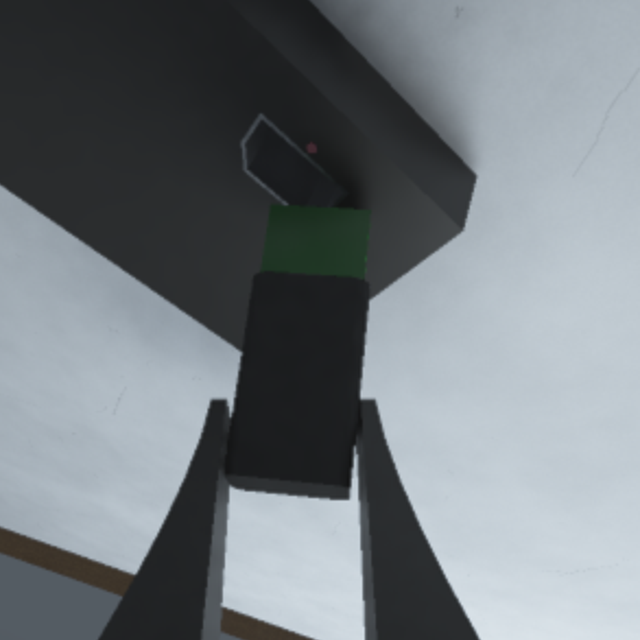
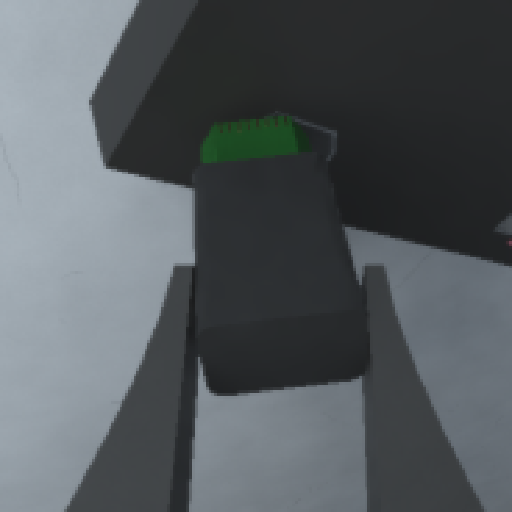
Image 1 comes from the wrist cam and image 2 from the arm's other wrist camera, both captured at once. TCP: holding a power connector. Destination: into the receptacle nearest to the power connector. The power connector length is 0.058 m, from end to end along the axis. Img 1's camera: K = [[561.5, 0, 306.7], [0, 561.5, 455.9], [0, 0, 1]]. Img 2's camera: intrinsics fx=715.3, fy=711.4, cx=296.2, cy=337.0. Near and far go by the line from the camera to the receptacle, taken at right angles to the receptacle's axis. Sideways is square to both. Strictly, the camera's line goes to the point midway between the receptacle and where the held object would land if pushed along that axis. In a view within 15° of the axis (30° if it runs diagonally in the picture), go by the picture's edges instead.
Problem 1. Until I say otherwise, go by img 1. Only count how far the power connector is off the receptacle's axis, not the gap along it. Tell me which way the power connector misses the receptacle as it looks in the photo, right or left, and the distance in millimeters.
Right, 10 millimeters
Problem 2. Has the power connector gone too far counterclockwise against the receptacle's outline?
Yes
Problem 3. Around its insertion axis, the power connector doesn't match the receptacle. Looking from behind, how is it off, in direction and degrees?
Counter-clockwise by 36°
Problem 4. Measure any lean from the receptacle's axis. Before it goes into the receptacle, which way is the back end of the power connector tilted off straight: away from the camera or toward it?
The back end is tilted 11° away from the camera.
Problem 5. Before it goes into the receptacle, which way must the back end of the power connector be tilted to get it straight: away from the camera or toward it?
The back end must be tilted 11° toward the camera.
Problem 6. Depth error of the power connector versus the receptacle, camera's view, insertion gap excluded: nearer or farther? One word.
farther
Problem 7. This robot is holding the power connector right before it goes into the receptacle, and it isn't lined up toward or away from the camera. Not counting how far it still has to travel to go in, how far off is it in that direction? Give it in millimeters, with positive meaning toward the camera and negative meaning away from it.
-3 mm
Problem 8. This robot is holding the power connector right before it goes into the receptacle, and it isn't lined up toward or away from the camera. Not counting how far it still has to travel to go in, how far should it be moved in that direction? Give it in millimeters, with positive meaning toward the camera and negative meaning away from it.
+3 mm
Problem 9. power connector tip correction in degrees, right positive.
15
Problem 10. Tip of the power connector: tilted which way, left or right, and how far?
15° to the left
